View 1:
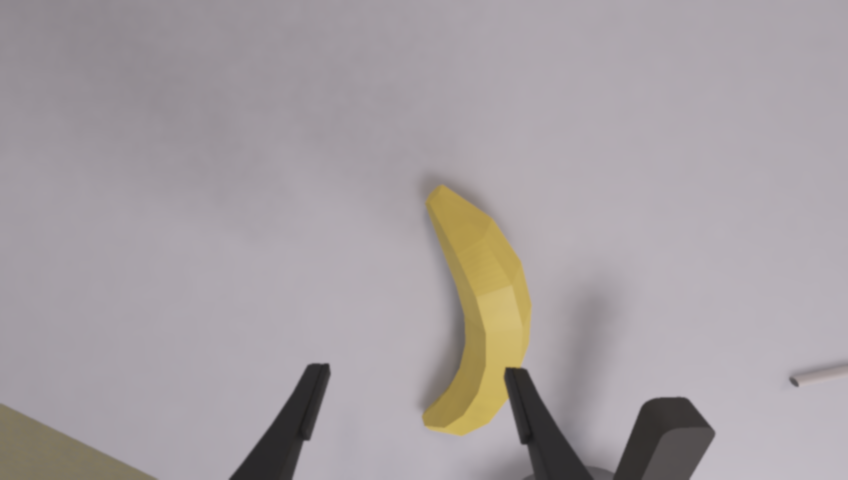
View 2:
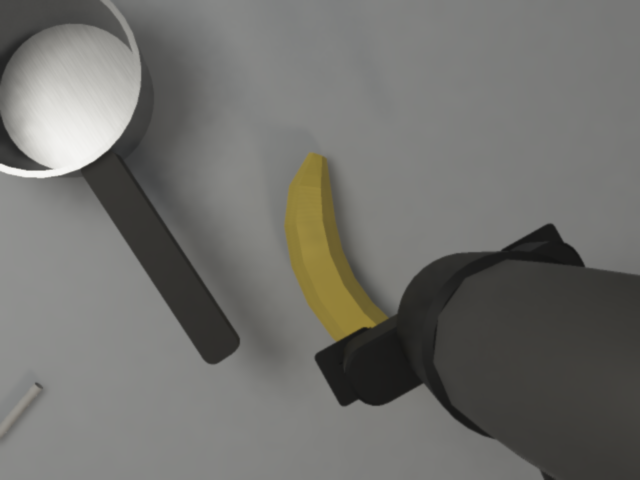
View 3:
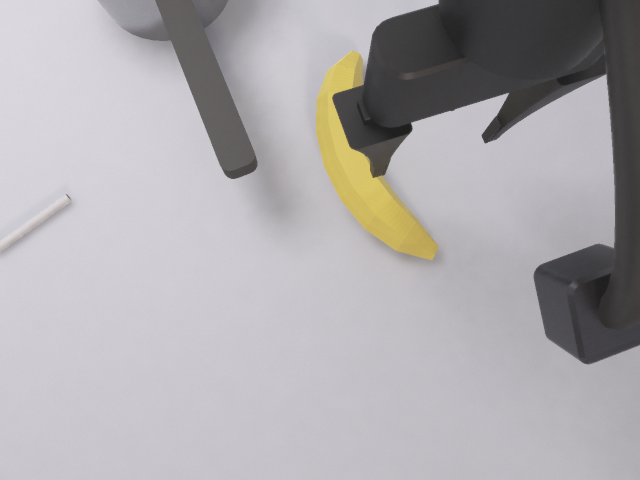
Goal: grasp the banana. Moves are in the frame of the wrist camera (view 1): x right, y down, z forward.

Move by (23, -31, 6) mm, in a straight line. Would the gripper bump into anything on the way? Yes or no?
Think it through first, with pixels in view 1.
Path of the gripper's tip: (417, 369) to (477, 282)
Height above the table: 58 mm to 39 mm
Nothing is in the way.
Answer: No

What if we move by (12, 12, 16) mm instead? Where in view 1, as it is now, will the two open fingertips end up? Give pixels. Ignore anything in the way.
(370, 382) and (523, 385)

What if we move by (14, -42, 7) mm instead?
(372, 254) and (536, 258)

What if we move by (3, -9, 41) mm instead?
(360, 317) and (489, 320)

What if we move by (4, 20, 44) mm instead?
(363, 372) and (489, 375)

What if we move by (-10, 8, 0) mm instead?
(303, 388) and (476, 391)

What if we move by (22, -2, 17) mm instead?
(394, 346) and (546, 349)

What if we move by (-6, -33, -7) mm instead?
(306, 281) and (491, 286)

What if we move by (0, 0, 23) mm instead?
(345, 347) and (491, 350)
